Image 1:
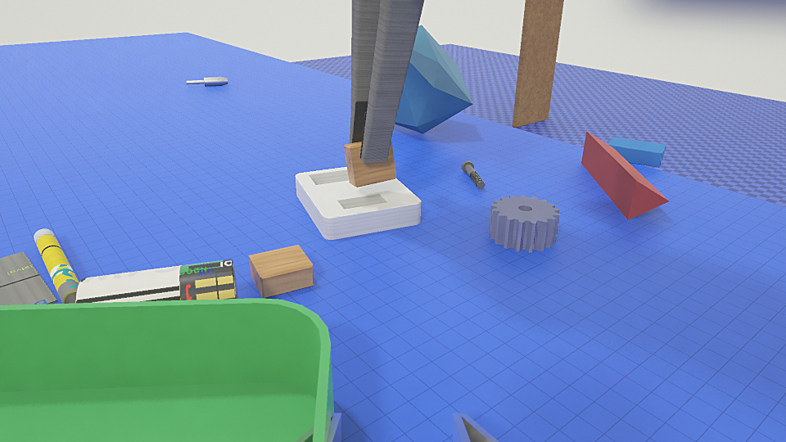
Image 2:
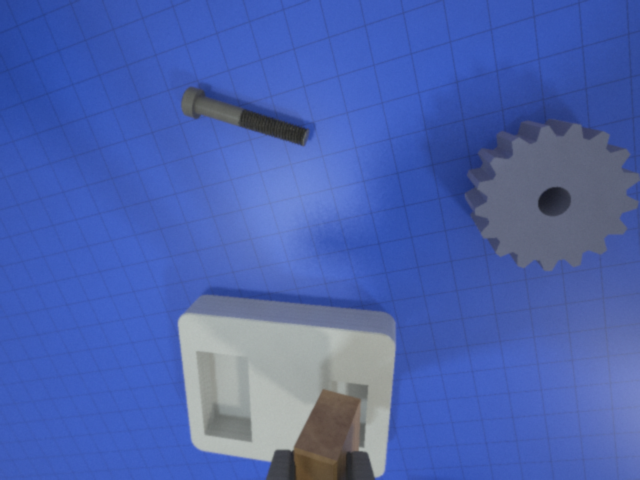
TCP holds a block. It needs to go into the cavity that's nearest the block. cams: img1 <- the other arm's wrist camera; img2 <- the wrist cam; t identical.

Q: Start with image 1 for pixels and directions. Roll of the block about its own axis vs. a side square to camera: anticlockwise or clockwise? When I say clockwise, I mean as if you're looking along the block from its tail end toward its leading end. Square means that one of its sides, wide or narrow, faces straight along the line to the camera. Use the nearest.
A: anticlockwise

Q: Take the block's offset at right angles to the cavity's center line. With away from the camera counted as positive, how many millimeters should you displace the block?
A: -2.4 mm

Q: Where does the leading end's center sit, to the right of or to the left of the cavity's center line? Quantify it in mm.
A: right, 5.6 mm

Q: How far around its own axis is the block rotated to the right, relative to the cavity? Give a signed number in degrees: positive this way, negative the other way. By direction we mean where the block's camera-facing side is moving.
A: +0.3

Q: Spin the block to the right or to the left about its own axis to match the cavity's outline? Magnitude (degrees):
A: left, 0.3 degrees

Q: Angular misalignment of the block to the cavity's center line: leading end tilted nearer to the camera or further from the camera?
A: nearer

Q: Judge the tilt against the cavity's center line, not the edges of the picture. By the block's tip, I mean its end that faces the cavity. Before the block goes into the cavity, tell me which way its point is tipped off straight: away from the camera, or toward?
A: Toward
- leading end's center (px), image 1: [373, 181]
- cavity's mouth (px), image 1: [362, 201]
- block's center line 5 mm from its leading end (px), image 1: [371, 172]
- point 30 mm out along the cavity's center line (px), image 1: [361, 145]
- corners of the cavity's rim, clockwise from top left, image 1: [337, 200], [379, 193], [387, 202], [344, 209]
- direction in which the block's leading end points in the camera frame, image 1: [0.12, 0.95, 0.30]
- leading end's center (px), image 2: [341, 423]
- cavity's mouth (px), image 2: [346, 414]
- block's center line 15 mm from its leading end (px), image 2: [322, 469]
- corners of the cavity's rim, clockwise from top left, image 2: [327, 380], [368, 385], [364, 448], [326, 442]
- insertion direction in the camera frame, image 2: [0.17, -0.33, 0.93]
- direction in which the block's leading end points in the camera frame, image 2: [0.35, -0.38, 0.86]
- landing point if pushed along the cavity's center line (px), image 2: [346, 398]
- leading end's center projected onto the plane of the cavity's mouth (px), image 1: [373, 199]
